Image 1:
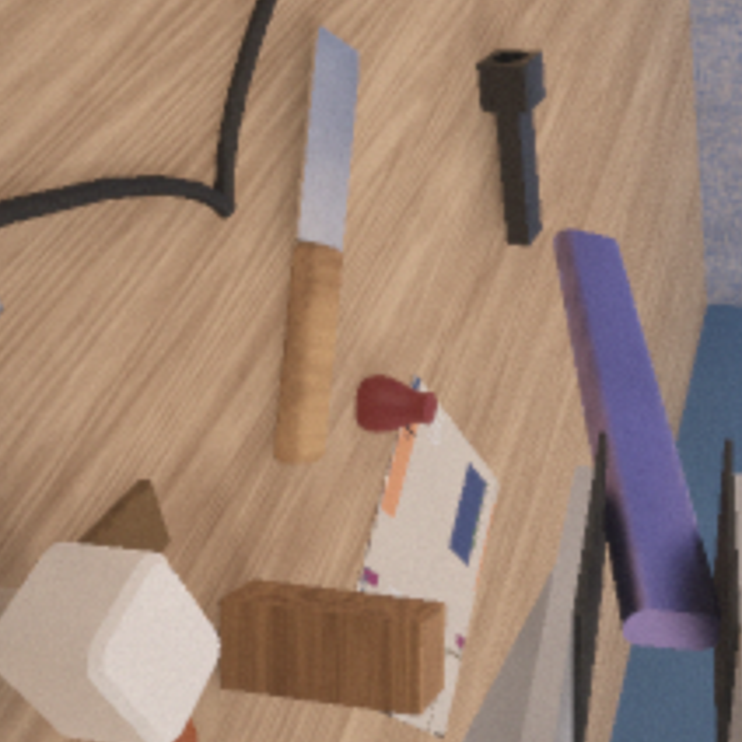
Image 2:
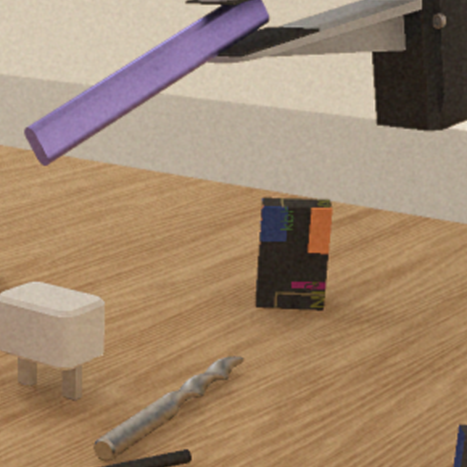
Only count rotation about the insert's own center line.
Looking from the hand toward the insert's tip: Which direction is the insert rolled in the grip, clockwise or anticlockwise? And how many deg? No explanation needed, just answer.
16° clockwise
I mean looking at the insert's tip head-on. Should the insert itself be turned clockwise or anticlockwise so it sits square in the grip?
clockwise
